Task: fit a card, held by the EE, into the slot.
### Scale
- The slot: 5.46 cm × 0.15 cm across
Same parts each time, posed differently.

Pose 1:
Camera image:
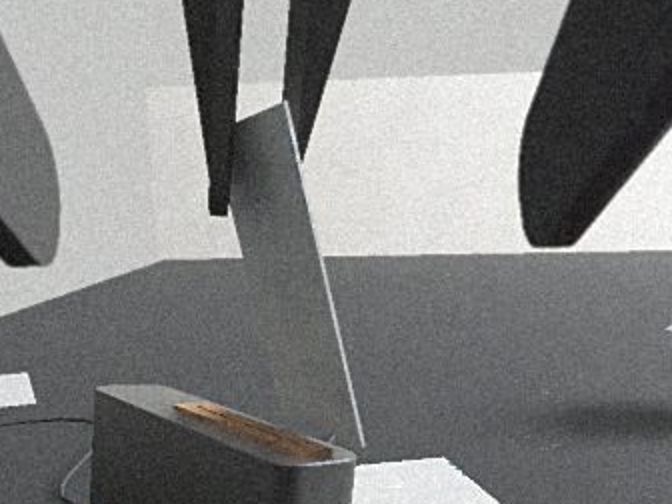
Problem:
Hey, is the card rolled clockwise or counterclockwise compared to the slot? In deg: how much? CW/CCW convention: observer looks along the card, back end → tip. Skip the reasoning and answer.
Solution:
clockwise, 13°
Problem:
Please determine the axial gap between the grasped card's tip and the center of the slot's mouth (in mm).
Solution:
1.0 mm

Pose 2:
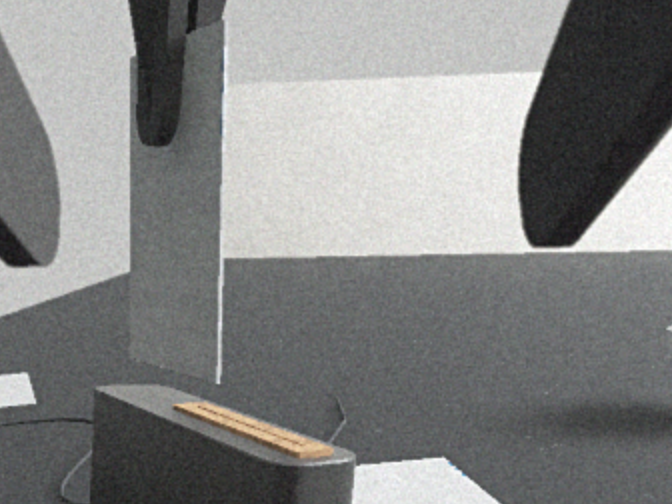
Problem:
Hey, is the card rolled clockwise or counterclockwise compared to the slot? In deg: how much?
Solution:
clockwise, 3°
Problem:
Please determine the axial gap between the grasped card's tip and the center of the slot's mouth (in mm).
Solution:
14.8 mm

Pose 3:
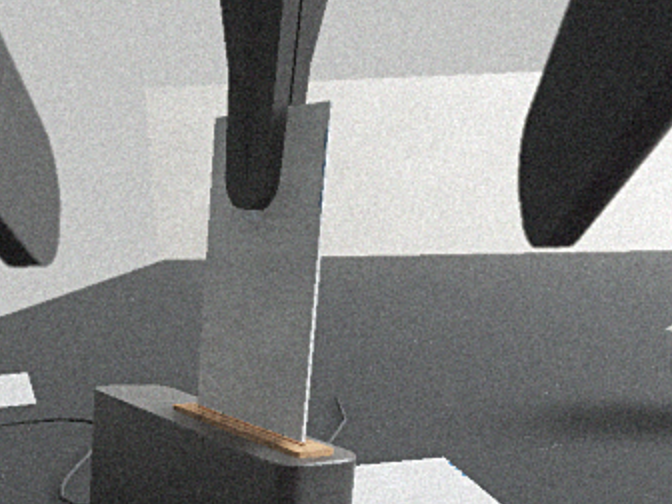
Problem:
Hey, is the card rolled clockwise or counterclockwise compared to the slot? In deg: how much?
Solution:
0°
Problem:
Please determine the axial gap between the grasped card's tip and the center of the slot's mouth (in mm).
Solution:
0.7 mm
